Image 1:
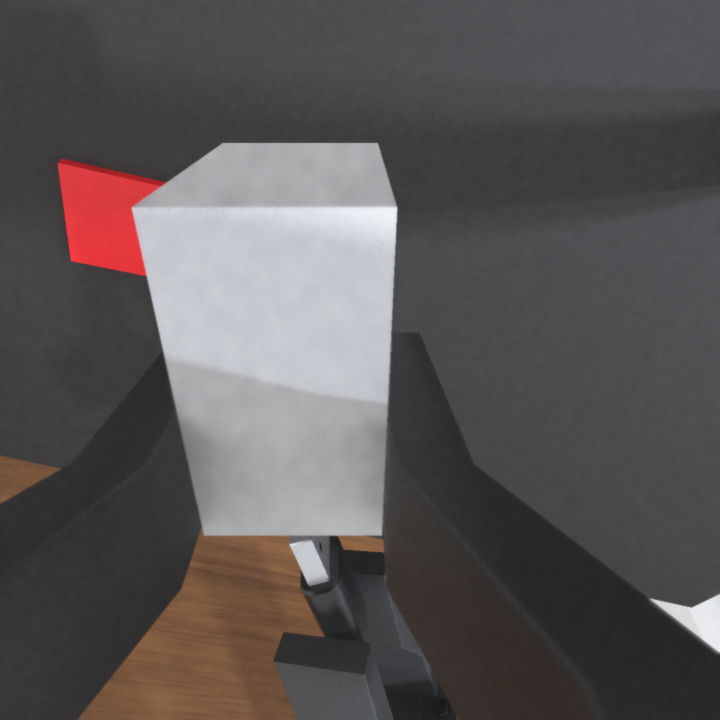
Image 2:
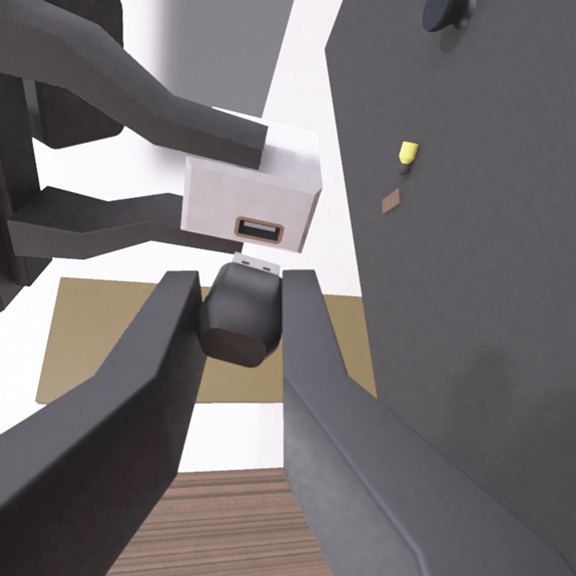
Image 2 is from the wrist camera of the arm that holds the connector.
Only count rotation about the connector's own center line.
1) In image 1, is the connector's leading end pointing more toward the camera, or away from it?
toward
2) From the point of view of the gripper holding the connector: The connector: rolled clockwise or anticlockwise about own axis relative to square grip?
clockwise
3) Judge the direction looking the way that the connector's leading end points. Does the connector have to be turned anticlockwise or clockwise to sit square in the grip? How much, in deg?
anticlockwise, 17 degrees
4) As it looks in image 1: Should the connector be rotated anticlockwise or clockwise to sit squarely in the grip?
clockwise
